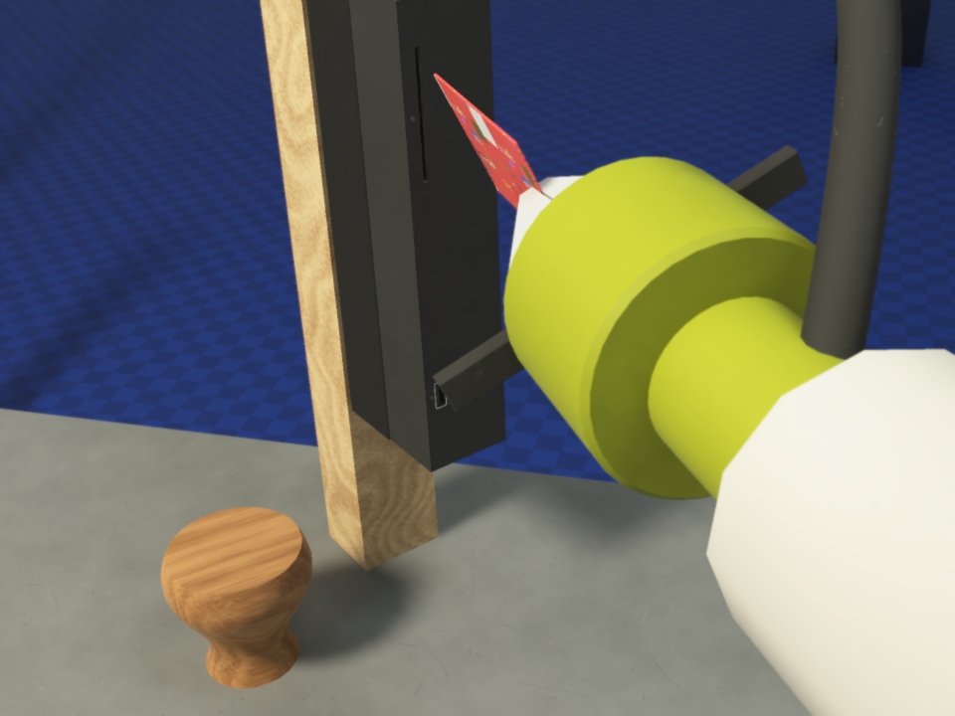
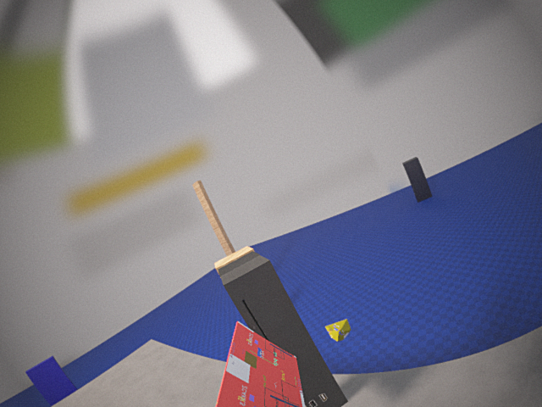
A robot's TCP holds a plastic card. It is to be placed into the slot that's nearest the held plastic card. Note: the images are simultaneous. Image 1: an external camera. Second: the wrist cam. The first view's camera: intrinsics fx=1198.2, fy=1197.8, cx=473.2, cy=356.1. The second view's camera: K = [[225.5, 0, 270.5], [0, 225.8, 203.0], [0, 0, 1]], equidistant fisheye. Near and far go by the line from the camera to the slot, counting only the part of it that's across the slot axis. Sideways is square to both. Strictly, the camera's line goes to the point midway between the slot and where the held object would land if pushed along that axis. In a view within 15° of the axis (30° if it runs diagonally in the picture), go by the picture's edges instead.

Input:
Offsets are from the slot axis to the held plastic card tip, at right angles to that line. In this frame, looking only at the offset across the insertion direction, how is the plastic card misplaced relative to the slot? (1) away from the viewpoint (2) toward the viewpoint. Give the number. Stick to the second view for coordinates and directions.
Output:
2
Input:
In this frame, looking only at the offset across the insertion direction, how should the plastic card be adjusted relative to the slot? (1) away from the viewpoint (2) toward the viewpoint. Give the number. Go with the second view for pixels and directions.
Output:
1
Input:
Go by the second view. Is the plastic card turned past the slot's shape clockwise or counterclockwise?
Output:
counterclockwise
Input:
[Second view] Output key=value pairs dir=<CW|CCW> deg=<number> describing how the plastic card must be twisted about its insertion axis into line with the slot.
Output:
dir=CW deg=25
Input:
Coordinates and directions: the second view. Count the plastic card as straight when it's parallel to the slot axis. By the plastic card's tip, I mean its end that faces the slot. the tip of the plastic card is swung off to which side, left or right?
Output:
right
